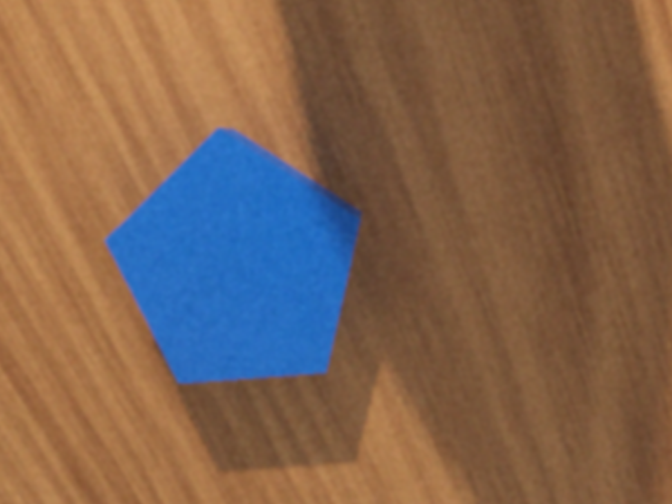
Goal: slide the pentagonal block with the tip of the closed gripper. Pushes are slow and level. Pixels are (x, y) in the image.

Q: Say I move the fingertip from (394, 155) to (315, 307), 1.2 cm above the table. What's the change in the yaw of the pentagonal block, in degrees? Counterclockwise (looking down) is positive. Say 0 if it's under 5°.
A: -38
